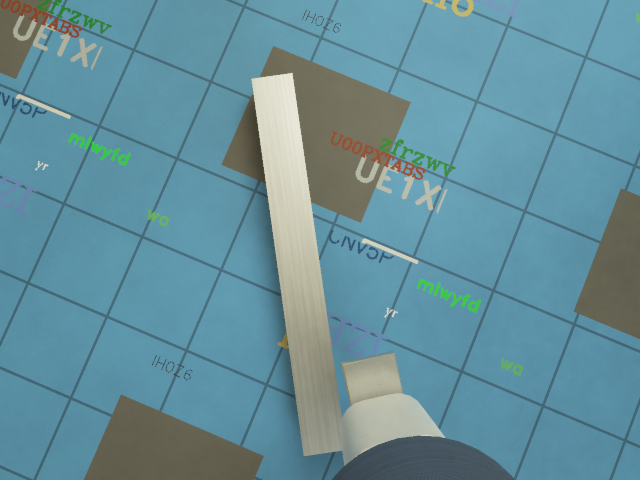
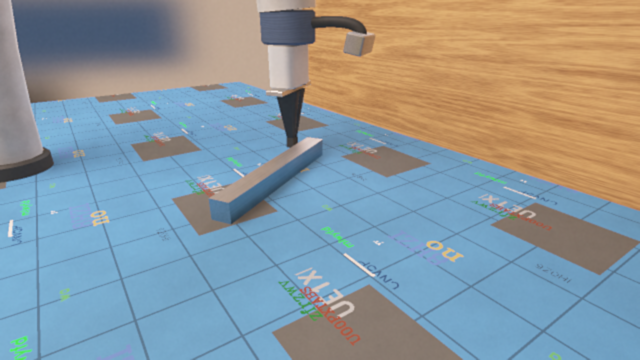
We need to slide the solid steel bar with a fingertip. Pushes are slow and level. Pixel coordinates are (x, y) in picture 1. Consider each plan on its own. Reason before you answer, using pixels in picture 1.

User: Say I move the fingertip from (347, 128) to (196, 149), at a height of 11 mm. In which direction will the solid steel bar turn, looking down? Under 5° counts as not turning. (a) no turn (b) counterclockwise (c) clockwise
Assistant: Center of mass: (298, 260)
Looking along the push, its line passes 76 mm right of the center of mass.
Pushing on the right turns it counterclockwise.
Answer: b

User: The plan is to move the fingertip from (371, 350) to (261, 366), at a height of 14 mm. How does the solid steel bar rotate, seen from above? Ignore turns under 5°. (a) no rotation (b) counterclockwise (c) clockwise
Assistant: Center of mass: (298, 260)
Looking along the push, its line passes 59 mm left of the center of mass.
Pushing on the left turns it clockwise.
Answer: c

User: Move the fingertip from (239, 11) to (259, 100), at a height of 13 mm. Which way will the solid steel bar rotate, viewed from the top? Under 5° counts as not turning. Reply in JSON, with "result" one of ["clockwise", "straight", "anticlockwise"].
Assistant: Center of mass: (298, 260)
Looking along the push, its line passes 2 mm right of the center of mass.
That leaves almost no lever to turn it.
Answer: {"result": "straight"}

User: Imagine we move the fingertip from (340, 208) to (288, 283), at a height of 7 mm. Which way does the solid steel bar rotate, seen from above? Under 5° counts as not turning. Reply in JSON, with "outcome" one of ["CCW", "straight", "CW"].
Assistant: Center of mass: (298, 260)
Looking along the push, its line passes 3 mm left of the center of mass.
That leaves almost no lever to turn it.
Answer: {"outcome": "straight"}
